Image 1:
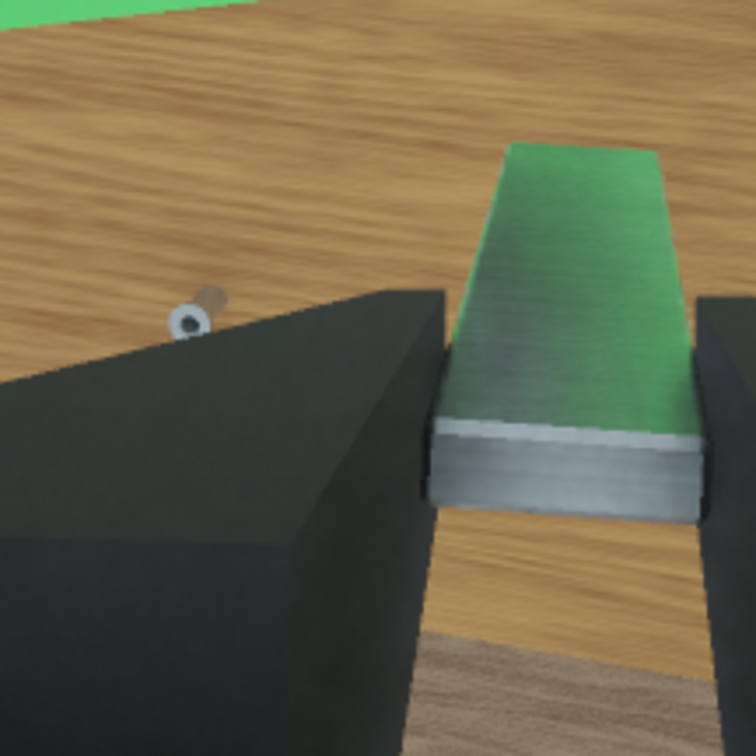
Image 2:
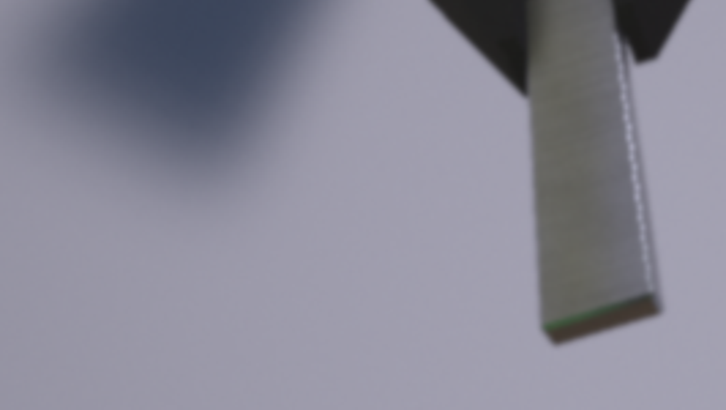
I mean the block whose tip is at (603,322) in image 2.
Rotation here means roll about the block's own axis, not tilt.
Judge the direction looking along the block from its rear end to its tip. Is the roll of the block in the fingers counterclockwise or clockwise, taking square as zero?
clockwise
